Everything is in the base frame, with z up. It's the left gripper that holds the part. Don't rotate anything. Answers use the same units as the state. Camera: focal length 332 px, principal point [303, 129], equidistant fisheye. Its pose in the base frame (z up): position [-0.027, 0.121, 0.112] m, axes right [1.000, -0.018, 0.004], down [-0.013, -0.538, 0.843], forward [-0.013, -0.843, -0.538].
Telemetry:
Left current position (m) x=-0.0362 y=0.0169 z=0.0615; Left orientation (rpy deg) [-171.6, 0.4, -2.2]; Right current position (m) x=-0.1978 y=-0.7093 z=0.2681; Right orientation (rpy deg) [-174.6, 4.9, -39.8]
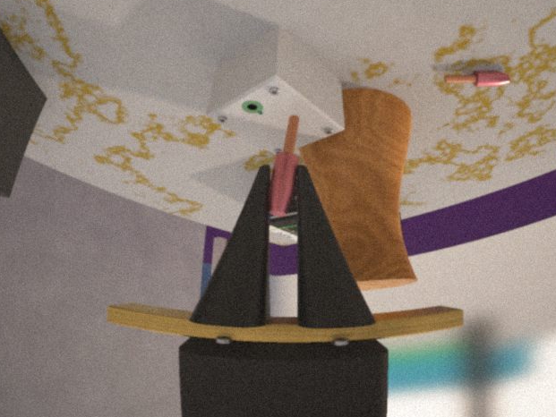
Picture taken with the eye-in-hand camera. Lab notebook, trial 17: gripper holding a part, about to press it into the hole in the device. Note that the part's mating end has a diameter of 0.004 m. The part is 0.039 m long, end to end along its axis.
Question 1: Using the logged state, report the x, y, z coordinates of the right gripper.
x=-0.1978 y=-0.7093 z=0.2681
